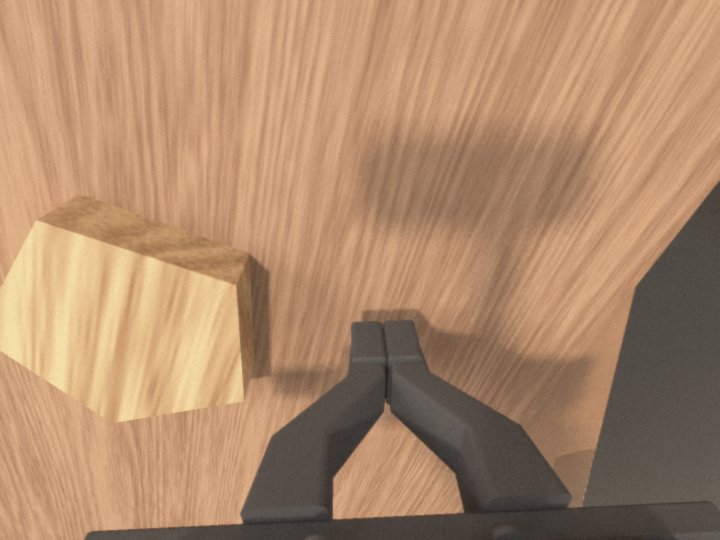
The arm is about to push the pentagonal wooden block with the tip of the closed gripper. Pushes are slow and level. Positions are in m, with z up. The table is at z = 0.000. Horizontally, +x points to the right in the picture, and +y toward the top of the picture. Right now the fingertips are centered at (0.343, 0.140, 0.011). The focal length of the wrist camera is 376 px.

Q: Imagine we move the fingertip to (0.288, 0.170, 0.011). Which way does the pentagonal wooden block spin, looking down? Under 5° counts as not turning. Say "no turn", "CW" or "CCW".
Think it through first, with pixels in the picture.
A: The push goes from (381, 344) to (187, 270).
In the picture, it goes mostly left.
The center of mass is at (139, 324). Projected to the push's height, it's at (135, 329).
The push's line passes above the center of mass.
Pushing left, above the center of mass, turns it counterclockwise.
Answer: CCW
